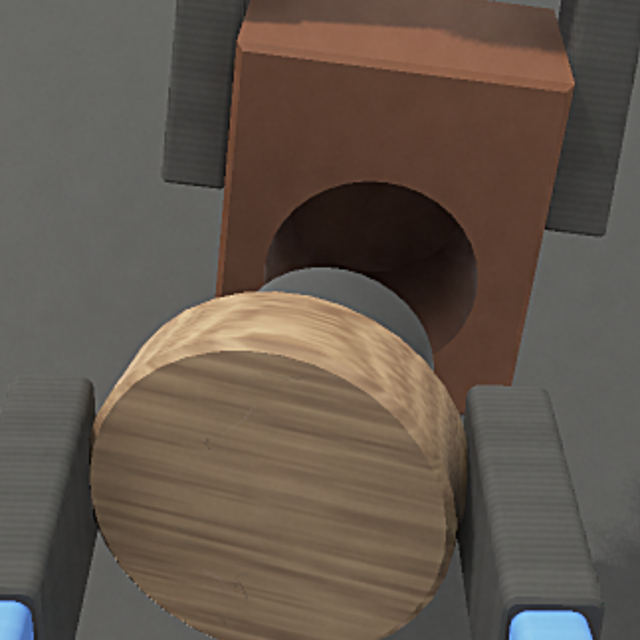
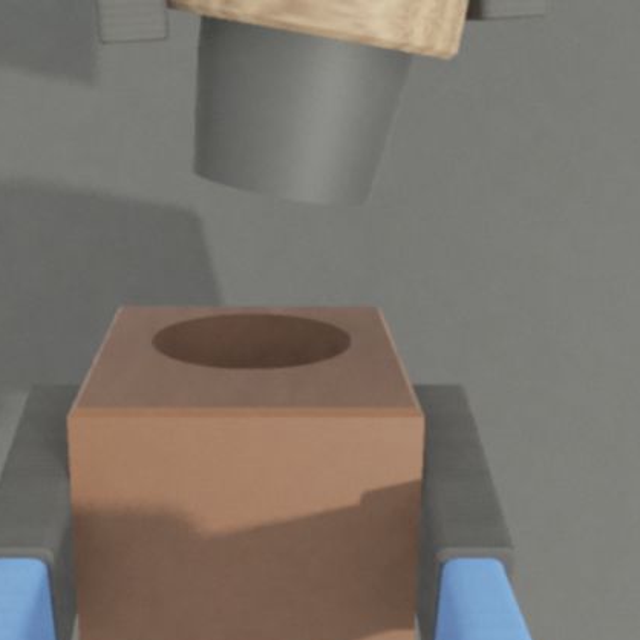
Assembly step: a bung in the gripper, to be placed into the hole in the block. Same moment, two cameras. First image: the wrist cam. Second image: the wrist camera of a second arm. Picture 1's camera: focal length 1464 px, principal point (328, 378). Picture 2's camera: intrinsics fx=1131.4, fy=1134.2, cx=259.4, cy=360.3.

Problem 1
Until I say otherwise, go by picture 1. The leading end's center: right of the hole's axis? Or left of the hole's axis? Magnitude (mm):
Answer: Left, 4.5 mm

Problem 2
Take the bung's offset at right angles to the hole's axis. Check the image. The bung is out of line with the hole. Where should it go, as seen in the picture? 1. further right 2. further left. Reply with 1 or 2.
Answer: 1

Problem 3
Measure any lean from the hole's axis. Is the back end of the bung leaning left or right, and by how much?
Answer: Left, 10°

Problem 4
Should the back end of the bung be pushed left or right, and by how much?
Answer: Right, 10°

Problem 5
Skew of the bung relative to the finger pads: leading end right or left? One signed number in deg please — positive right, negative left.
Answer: 13

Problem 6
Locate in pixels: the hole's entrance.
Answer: (370, 280)

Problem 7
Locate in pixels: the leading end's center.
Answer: (332, 360)

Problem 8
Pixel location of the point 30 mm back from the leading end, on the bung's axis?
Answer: (276, 484)

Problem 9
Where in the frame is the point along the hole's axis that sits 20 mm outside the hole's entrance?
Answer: (367, 346)

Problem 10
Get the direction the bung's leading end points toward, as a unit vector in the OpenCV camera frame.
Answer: [0.22, -0.49, 0.84]

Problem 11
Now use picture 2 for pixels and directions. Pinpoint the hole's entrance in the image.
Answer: (251, 339)

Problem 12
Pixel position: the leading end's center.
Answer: (281, 185)

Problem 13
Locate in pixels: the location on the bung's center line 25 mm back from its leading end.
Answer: (311, 16)

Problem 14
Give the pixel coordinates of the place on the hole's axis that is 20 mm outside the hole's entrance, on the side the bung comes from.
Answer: (251, 213)

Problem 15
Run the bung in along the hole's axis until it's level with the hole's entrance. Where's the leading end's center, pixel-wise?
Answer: (280, 338)

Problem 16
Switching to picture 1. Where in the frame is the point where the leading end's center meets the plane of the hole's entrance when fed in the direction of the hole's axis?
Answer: (340, 278)
